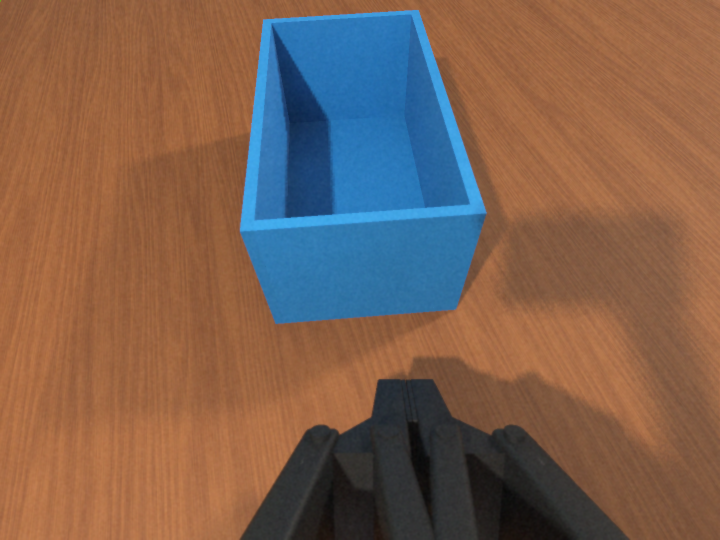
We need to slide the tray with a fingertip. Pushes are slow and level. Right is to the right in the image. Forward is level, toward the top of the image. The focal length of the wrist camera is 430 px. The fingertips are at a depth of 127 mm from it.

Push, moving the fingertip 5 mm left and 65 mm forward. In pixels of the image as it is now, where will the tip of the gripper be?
(381, 244)

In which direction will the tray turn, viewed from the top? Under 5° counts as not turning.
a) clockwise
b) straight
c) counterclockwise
b
